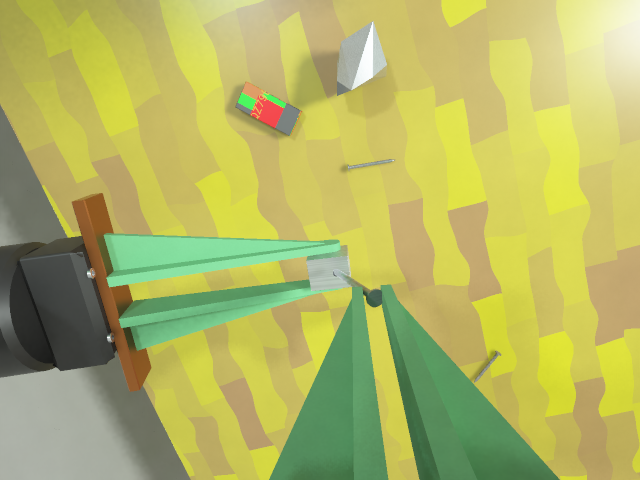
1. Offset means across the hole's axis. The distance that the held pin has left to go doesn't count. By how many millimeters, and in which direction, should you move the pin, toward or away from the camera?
3 mm away from the camera

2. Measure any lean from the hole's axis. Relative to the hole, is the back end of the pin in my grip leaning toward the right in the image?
Yes

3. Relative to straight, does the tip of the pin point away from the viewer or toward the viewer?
away

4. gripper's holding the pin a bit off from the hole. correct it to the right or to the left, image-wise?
to the right

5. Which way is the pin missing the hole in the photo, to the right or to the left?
It's missing it to the left.

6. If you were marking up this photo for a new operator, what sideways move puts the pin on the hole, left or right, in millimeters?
Right, 2 mm
